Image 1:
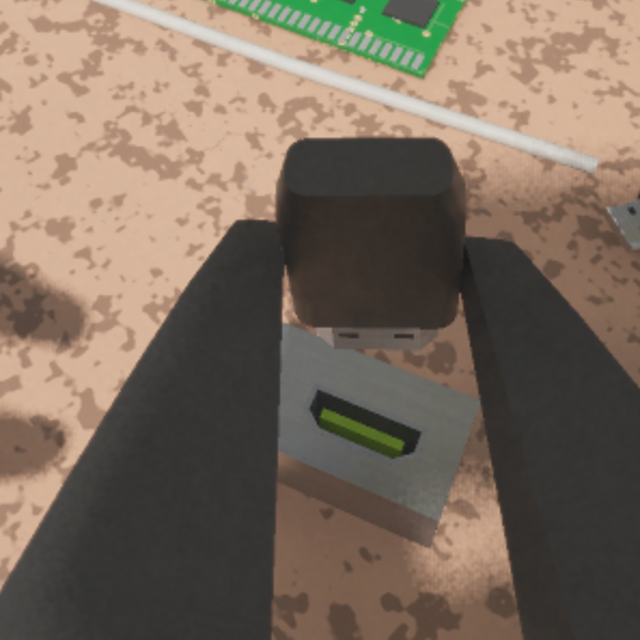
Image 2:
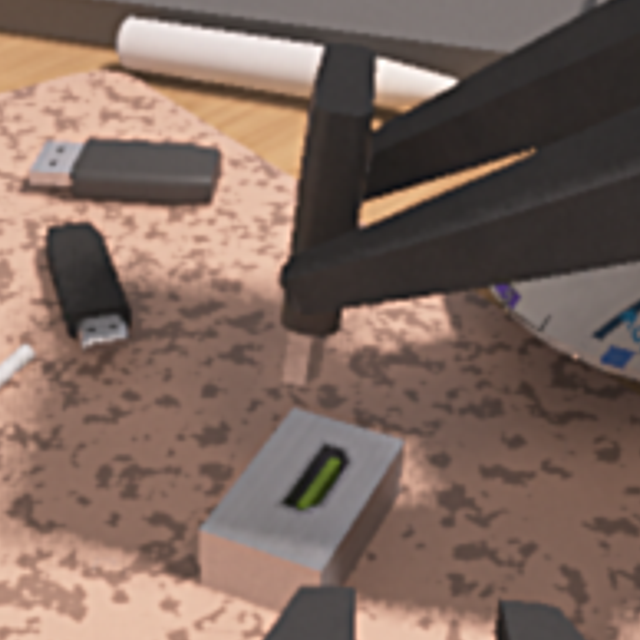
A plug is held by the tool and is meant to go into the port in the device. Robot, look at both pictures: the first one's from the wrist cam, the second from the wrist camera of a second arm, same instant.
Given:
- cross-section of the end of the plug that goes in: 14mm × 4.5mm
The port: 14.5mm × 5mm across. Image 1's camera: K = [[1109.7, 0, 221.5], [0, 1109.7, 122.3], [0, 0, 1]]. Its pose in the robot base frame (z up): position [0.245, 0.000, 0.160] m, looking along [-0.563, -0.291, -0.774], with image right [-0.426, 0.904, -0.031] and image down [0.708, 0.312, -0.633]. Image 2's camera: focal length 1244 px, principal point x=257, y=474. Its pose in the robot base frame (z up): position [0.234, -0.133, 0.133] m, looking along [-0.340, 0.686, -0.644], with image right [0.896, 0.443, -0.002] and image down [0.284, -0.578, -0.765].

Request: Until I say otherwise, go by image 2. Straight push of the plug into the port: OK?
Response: Not yet. Swing the plug's tail end 6° to the left and 6° away from the viewer, pivoting on its tip. Twist it 20° clockwise, as seen from its tail end. Shift the plug 2.4 mm to the right. Then guide it straight in.
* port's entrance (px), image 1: x=362, y=426
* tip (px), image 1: x=377, y=332
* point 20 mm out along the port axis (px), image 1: x=373, y=354
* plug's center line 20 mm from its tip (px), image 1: x=372, y=254
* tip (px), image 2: x=304, y=349
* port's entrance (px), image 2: x=319, y=478
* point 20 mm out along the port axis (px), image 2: x=323, y=357
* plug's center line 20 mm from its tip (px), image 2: x=325, y=216
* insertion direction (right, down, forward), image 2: [0.00, 0.77, 0.64]
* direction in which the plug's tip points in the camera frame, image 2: [-0.09, 0.69, 0.72]
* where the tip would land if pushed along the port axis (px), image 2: x=301, y=475
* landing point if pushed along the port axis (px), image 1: x=364, y=409
